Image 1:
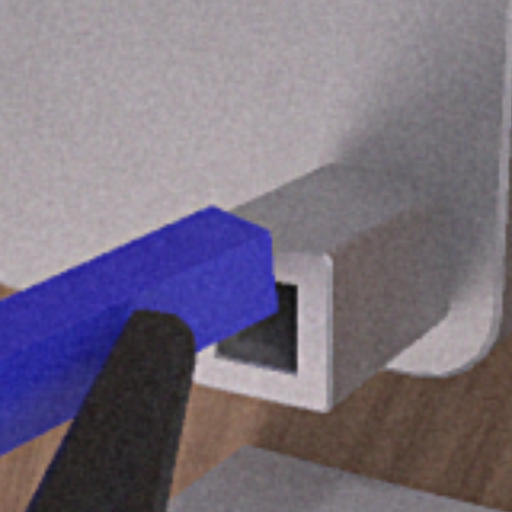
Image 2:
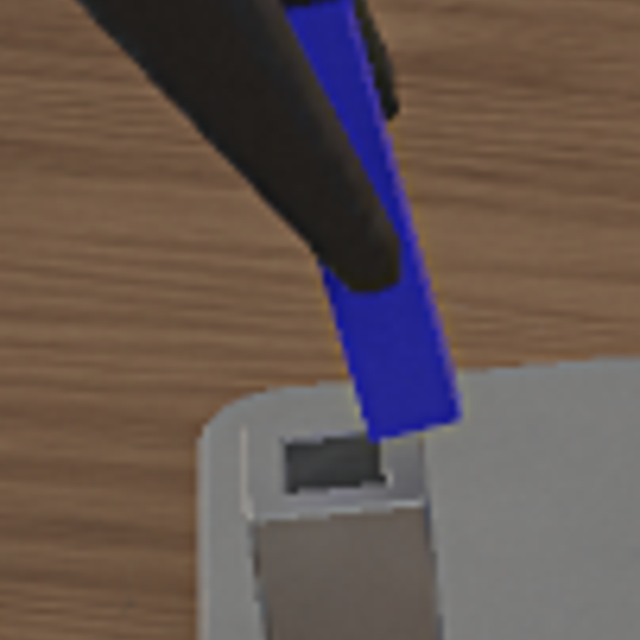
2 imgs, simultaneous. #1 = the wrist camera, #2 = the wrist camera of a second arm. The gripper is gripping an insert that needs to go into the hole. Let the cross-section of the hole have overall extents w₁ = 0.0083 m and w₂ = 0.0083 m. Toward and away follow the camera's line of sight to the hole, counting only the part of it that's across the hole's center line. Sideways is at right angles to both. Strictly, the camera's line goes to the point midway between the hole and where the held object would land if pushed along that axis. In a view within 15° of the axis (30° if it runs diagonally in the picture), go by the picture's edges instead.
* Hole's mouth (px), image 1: [255, 321]
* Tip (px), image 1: [244, 257]
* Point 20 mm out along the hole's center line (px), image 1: [132, 397]
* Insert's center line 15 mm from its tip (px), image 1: [108, 323]
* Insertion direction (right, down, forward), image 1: [0.28, -0.19, 0.94]
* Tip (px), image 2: [417, 421]
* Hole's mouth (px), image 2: [334, 460]
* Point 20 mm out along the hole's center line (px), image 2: [307, 251]
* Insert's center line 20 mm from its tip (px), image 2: [351, 190]
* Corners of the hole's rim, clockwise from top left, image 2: [283, 439], [380, 430], [385, 482], [286, 491]
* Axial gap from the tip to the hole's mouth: 3.8 mm
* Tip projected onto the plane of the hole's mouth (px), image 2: [421, 459]
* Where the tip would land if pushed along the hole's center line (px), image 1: [265, 246]
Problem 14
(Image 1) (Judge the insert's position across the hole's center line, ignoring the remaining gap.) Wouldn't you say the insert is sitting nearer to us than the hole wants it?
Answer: Yes
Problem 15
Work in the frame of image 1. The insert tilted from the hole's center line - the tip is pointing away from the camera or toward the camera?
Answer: Toward
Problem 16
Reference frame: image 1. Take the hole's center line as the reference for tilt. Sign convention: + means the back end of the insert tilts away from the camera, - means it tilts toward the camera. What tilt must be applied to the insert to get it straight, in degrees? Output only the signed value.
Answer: -21
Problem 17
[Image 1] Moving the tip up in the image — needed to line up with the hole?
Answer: No
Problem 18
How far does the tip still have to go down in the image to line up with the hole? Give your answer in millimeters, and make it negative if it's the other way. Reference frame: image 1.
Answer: +5.4
